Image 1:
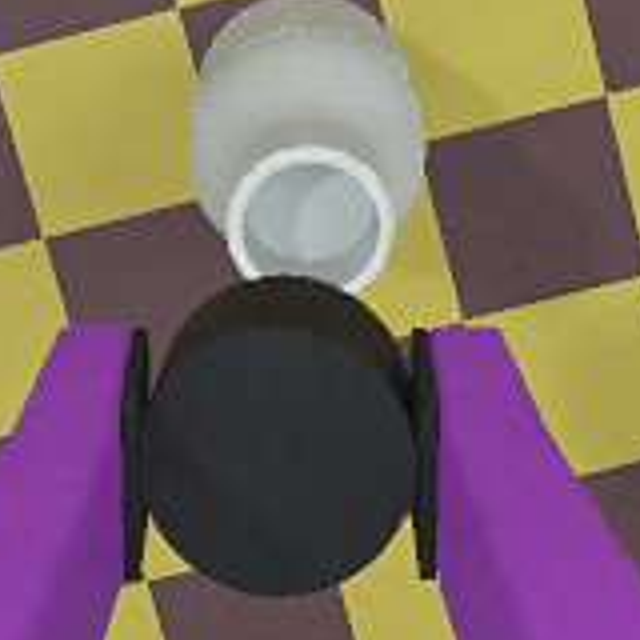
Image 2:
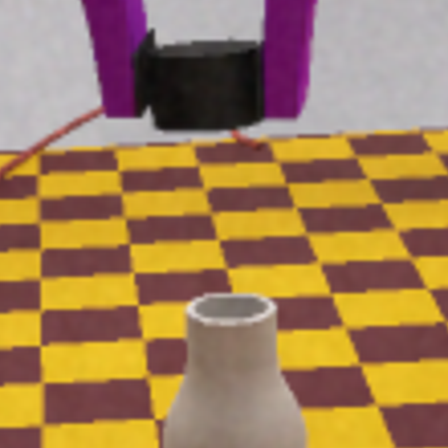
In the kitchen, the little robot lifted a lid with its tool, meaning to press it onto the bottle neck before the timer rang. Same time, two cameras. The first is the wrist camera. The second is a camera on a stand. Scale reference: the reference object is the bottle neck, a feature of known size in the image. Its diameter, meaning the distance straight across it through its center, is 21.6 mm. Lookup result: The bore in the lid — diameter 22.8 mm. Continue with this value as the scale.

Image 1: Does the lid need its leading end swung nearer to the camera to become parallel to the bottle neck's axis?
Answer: Yes
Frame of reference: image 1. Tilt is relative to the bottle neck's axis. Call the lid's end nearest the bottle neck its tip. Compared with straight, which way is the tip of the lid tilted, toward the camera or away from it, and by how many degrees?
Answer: Away from the camera, 5°
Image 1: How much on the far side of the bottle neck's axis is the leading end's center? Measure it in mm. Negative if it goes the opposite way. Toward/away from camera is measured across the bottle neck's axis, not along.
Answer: 1.9
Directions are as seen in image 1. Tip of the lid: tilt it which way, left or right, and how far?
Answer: 3° to the left
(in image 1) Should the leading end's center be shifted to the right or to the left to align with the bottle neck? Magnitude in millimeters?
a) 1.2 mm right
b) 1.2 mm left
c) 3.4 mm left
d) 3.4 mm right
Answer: d
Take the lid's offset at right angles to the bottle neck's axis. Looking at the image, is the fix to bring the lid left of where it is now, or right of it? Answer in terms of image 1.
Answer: The fix is to bring it right.
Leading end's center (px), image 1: (284, 397)
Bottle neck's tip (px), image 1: (310, 228)
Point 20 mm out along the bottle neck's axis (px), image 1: (313, 286)
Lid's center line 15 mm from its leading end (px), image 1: (277, 453)
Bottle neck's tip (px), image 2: (230, 307)
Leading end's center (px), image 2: (209, 122)
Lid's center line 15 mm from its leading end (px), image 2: (204, 57)
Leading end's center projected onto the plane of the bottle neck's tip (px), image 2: (215, 309)
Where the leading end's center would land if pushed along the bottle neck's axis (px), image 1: (283, 242)
